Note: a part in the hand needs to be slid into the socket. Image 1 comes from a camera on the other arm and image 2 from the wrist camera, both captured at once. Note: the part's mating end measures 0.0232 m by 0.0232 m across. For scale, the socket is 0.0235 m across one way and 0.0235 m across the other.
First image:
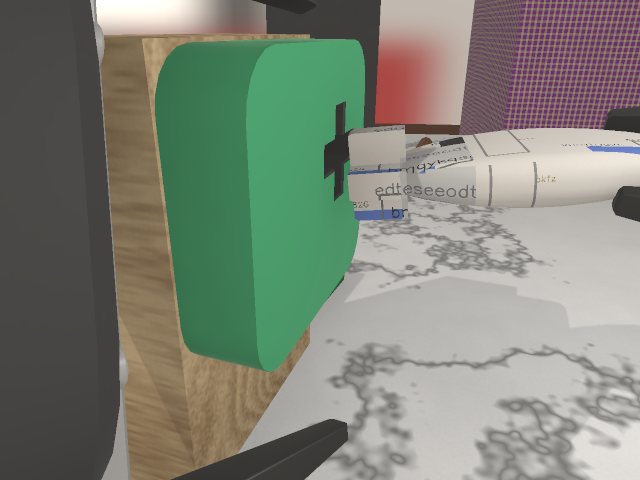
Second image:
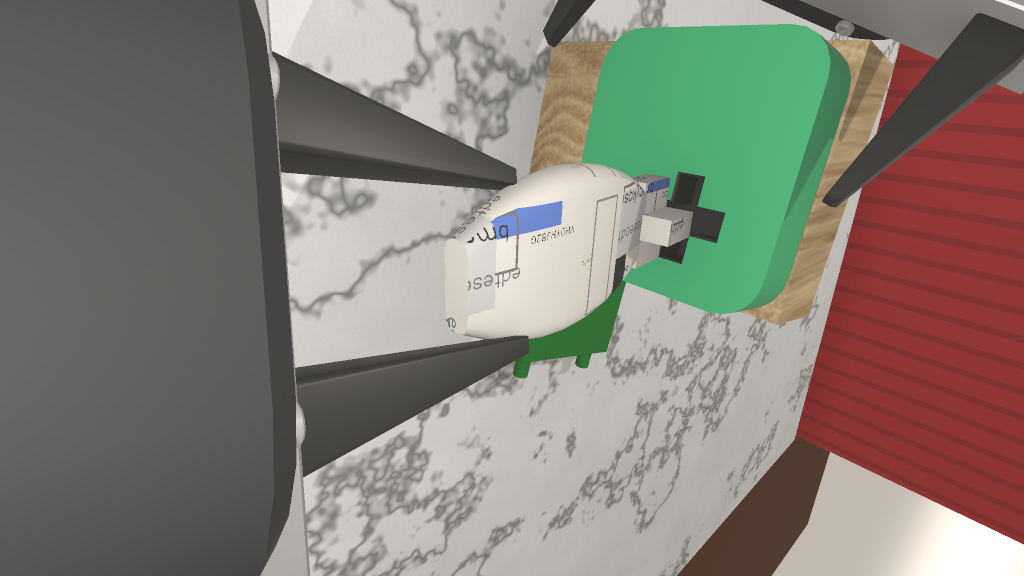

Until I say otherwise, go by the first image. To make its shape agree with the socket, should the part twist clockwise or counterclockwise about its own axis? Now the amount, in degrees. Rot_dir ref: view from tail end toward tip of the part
clockwise, 1°

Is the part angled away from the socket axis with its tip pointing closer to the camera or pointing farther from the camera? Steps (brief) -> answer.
If it were straight, the part would be seen about 75° from end-on
It's seen about 84° from end-on
Its tail end leans 84 - 75 = 9° farther from the camera, so its tip points closer to the camera
Answer: closer

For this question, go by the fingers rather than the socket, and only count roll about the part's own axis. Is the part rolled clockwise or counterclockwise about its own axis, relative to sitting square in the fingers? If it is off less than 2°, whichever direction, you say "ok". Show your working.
Across its tip, its midline runs from (349, 133) to (355, 214)
Square in the fingers, that would run from (347, 139) to (356, 207)
So it's rolled about 20° clockwise
Answer: clockwise

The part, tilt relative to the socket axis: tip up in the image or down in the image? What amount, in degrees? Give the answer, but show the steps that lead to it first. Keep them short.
Tip at (352, 175)
50 mm back along its center line: (554, 163)
If it were straight, that would be at (558, 196)
The difference has a component of 33.6 px up in the image
At about 4.24 px/mm, that's 33.6 / 4.24 = 7.9 mm
Its tail end leans asin(7.9 / 50) = 9° that way, so its tip points down in the image
Answer: down, 9°

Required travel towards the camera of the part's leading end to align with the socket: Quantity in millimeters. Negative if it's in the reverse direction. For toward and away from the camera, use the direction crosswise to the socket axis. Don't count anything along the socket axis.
2.5

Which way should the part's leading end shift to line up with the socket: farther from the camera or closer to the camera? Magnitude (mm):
closer, 2.5 mm

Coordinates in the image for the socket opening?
(339, 151)

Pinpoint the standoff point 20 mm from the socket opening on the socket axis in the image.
(416, 158)

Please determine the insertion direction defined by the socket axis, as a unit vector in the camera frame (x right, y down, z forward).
[-0.94, -0.14, 0.31]

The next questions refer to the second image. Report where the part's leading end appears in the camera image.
(653, 215)

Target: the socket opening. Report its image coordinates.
(679, 218)

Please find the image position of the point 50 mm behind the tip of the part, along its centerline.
(547, 254)

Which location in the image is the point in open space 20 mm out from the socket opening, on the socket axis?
(641, 214)

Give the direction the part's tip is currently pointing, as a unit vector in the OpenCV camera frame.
[0.66, -0.27, 0.71]

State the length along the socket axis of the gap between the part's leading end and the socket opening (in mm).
3.4 mm

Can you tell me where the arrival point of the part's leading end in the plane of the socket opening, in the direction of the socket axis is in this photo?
(660, 216)

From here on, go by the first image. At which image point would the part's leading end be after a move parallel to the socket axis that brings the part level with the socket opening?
(340, 174)

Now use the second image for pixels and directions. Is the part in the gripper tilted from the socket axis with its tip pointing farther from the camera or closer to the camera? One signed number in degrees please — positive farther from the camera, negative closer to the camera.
5

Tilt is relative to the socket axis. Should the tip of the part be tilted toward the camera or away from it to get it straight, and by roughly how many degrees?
Toward the camera, 5°
